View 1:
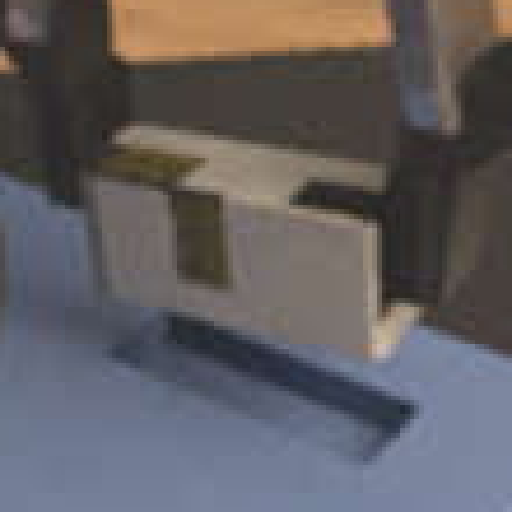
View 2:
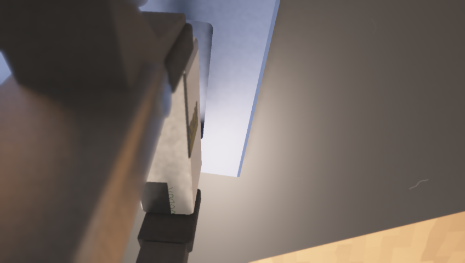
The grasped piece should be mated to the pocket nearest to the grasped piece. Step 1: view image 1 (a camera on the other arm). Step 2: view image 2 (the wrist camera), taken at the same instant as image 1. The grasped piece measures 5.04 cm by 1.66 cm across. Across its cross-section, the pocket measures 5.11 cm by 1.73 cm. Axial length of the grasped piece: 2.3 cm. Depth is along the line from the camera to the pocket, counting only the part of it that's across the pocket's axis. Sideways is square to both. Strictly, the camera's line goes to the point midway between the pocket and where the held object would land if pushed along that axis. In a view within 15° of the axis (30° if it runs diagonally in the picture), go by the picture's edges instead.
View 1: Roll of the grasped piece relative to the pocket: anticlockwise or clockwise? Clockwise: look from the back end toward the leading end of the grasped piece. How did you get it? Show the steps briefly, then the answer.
Across its leading end, its midline runs from (123, 269) to (400, 334)
Matched to the pocket, that would run from (131, 262) to (392, 343)
So it's rolled about 6° anticlockwise
Answer: Anticlockwise
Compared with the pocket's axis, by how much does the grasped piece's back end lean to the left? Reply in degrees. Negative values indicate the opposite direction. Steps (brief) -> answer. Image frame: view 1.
Leading end at (254, 300)
20 mm back along its center line: (244, 186)
If it were straight, that would be at (250, 189)
The difference has a component of 6.0 px to the left
At about 6.67 px/mm, that's 6.0 / 6.67 = 0.9 mm
Its back end leans asin(0.9 / 20) = 3° that way, so its leading end points to the right
Answer: 3
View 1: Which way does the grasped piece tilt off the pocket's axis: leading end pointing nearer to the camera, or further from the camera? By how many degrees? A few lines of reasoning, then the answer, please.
Leading end at (254, 300)
20 mm back along its center line: (244, 186)
If it were straight, that would be at (250, 189)
The difference has a component of 3.4 px further from the camera
At about 3.37 px/mm, that's 3.4 / 3.37 = 1.0 mm
Its back end leans asin(1.0 / 20) = 3° that way, so its leading end points nearer to the camera
Answer: Nearer, 3°
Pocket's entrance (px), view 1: (257, 380)
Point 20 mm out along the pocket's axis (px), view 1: (253, 276)
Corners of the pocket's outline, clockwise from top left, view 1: (101, 355), (164, 305), (424, 407), (367, 469)
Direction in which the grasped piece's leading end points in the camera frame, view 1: [0.10, 0.90, 0.43]
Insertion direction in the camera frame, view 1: [0.06, 0.88, 0.47]
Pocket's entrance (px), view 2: (185, 87)
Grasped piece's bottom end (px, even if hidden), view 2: (175, 110)
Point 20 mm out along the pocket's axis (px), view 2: (173, 117)
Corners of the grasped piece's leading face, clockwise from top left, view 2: (142, 35), (196, 37), (200, 166), (160, 163)
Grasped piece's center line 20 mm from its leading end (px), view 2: (161, 147)
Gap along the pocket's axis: 15.7 mm
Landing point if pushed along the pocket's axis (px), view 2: (184, 87)
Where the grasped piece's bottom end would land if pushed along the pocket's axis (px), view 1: (257, 380)
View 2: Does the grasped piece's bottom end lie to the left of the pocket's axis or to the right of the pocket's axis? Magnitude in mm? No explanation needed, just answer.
Left, 0.1 mm
